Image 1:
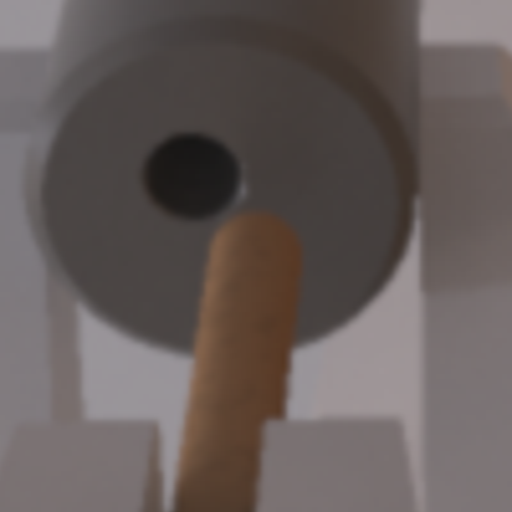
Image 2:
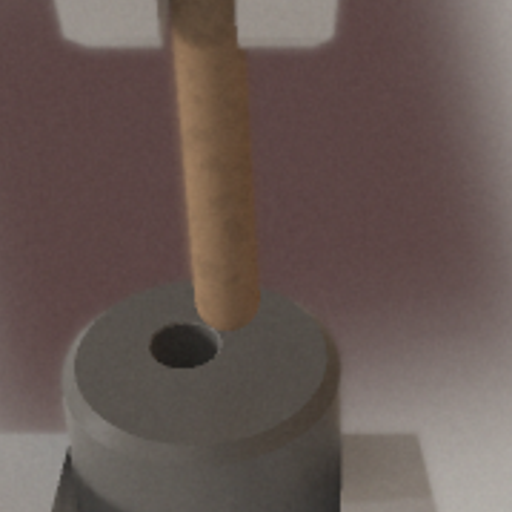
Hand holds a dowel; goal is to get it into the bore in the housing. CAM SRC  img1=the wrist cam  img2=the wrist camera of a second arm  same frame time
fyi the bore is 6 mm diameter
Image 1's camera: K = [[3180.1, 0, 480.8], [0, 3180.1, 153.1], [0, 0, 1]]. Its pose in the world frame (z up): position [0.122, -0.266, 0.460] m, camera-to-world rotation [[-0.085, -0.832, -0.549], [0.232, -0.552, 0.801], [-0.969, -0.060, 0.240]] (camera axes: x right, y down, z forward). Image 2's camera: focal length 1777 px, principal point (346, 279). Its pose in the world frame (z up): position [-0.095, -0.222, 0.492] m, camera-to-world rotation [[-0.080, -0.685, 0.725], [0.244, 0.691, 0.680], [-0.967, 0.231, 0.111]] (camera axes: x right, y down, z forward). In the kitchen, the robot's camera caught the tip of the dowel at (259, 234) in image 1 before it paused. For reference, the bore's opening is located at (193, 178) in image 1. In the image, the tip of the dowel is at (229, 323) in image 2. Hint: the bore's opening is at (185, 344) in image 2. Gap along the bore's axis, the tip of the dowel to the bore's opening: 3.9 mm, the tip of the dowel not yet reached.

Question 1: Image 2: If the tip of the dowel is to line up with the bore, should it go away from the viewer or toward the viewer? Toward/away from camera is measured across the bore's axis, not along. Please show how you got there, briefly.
Image 2: tip at (229, 323), bore at (185, 344)
Image 1: tip at (259, 234), bore at (193, 178)
Let g be the gap along the axis, d the offset away from image 2's camera, and s the offset to the right in image 2
s ≈ 3.9 mm
In image 2 it looks 1.5 mm out along the axis: 0.76 g + 0.65 d - 0.01 s = 1.5
In image 1 it looks 2.8 mm out along the axis: 0.49 g - 0.84 d - 0.24 s = 2.8
Solving: g = 3.9 mm, d = -2.2 mm
So: Away
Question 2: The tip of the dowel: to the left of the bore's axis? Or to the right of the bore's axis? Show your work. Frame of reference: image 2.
Tip at (229, 323), bore at (185, 344)
Gap along the axis ≈ 3.9 mm
Pushed straight in, it lands at (231, 358)
Its miss has a component of 45.2 px to the right
Scale that way ≈ 11.47 px/mm
Offset = 45.2 / 11.47 = 3.9 mm
So: Right
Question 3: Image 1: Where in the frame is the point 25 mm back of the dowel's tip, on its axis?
(229, 466)
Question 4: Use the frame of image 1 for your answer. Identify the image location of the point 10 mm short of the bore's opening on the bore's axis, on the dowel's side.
(182, 260)
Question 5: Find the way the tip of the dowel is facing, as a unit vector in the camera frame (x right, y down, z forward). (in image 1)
[0.00, -0.47, 0.88]
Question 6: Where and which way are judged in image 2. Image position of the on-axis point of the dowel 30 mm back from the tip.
(207, 14)
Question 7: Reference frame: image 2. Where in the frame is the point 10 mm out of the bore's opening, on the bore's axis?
(178, 253)
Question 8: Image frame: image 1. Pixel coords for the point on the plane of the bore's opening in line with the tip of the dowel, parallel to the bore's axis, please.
(262, 203)
